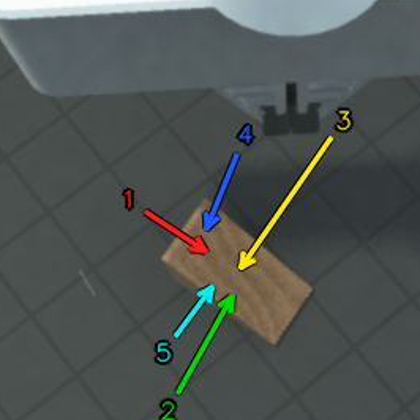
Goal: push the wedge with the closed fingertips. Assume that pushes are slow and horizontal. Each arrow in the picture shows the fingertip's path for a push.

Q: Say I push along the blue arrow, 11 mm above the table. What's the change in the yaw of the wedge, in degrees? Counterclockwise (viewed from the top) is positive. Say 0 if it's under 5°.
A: 18
